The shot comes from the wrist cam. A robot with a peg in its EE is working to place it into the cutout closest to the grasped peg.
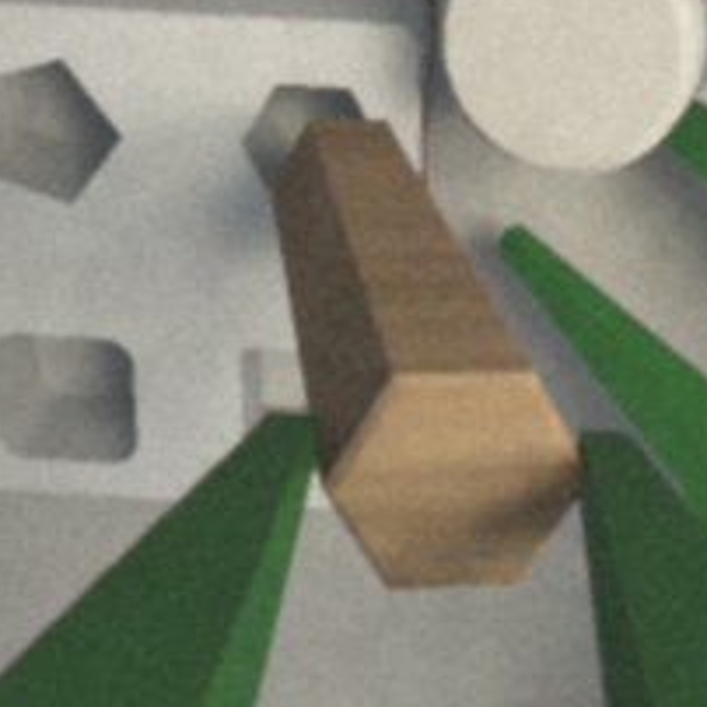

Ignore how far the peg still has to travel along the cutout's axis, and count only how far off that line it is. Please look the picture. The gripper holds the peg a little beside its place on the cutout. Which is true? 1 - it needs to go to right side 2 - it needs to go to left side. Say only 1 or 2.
2
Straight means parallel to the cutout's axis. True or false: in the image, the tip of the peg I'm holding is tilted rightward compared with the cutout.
False
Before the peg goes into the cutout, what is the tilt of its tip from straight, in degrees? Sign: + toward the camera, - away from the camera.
-8°
